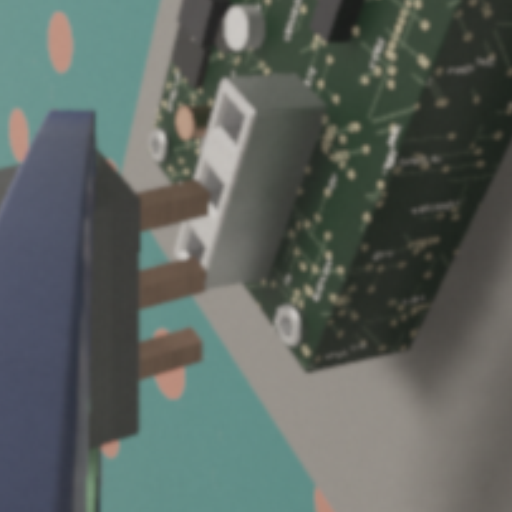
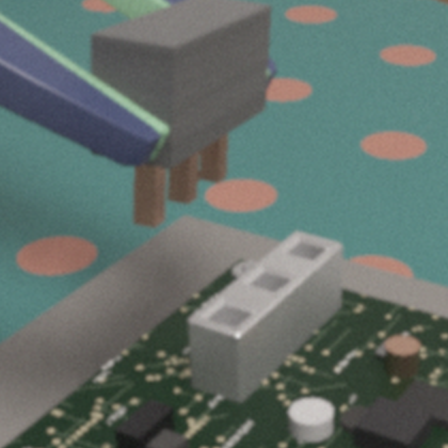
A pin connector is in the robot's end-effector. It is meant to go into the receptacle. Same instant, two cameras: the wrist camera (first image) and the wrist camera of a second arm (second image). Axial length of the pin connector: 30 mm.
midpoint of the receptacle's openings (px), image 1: [209, 189]
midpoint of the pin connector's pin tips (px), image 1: [199, 273]
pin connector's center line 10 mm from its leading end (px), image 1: [131, 292]
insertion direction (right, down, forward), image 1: [0.88, -0.10, 0.46]
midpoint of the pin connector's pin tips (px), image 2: [182, 199]
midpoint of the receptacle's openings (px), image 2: [269, 278]
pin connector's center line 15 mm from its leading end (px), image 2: [185, 110]
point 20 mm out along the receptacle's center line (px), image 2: [267, 166]
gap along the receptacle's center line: 10.1 mm
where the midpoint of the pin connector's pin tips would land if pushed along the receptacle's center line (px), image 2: [185, 253]
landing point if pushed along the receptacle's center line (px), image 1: [263, 263]
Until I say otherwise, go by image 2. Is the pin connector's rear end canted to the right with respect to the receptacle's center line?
yes
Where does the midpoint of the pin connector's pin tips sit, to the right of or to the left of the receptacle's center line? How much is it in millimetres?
13.5 mm left
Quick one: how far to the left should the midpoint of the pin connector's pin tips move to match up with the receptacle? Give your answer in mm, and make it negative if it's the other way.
-13.5
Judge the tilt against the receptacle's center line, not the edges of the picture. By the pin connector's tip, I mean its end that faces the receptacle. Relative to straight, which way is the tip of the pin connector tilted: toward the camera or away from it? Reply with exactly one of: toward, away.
toward
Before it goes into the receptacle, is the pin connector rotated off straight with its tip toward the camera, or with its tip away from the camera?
It's rotated with its tip toward the camera.
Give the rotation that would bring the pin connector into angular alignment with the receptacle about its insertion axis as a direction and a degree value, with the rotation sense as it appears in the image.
clockwise 9 deg
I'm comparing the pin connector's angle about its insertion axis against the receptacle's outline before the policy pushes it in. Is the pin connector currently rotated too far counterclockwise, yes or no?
Yes.
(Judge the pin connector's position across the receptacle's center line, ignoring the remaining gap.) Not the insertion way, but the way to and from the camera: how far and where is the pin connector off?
9.5 mm too far from the camera
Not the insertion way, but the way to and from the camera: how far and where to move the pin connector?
9.5 mm closer to the camera
